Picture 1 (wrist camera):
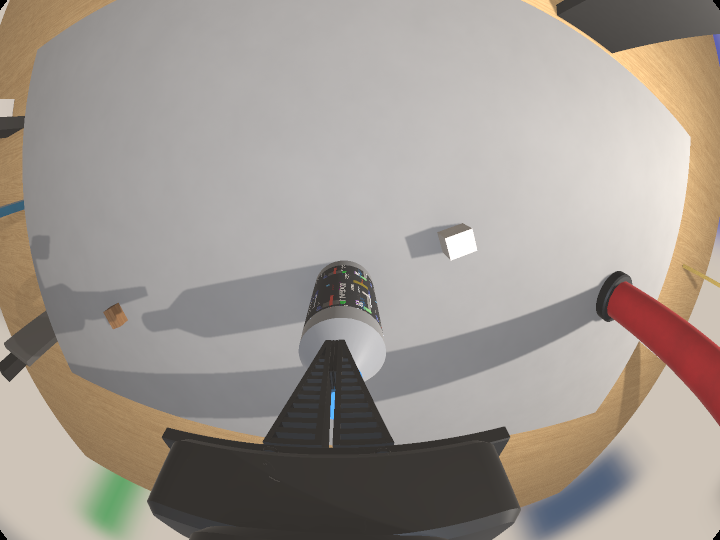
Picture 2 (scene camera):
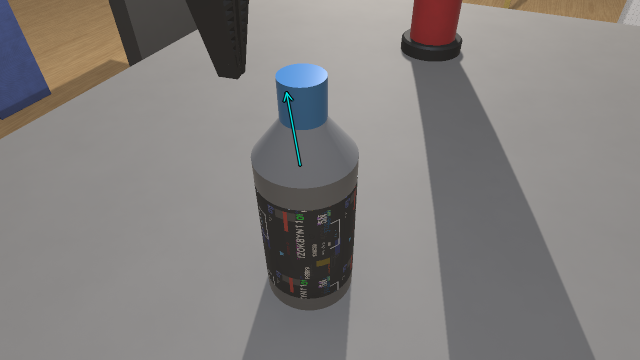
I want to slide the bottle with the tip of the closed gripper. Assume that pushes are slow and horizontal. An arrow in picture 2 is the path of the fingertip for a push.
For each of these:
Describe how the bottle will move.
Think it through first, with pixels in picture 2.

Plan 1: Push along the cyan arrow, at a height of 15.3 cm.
Center of mass: [307, 211]
Path: [300, 165] to [286, 92]
The push is 15.3 cm up, and the edge of the base is 3.3 cm past the center of mass.
Tipping takes table friction over about 0.2, and most tables have more.
Answer: It starts to tip over.
